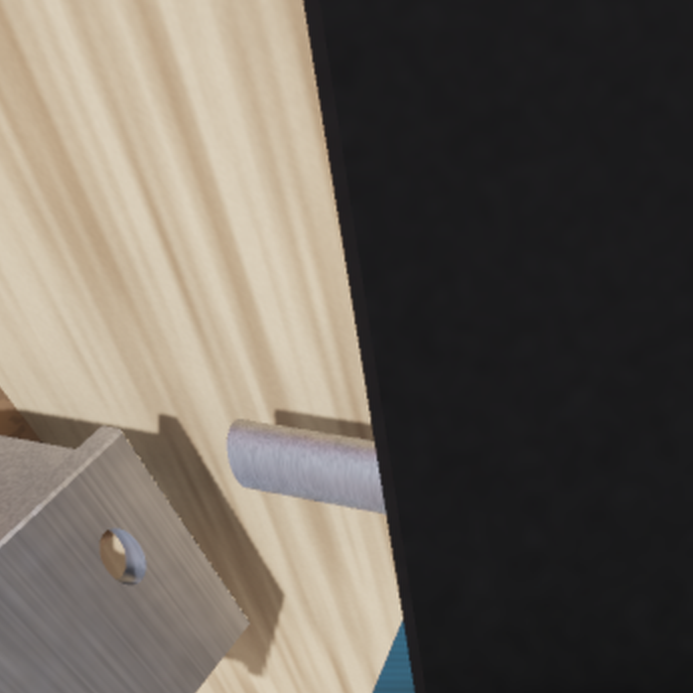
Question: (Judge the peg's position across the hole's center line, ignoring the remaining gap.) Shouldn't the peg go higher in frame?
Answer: No
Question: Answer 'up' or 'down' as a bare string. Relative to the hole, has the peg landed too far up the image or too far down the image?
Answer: up
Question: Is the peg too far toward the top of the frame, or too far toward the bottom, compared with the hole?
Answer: Too far toward the top
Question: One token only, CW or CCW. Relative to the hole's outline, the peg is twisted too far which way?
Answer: CW
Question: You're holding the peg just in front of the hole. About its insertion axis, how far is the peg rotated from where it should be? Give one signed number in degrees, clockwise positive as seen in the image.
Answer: +17°
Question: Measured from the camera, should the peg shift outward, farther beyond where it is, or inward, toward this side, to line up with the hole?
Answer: Outward
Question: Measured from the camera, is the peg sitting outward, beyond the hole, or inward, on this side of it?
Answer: Inward
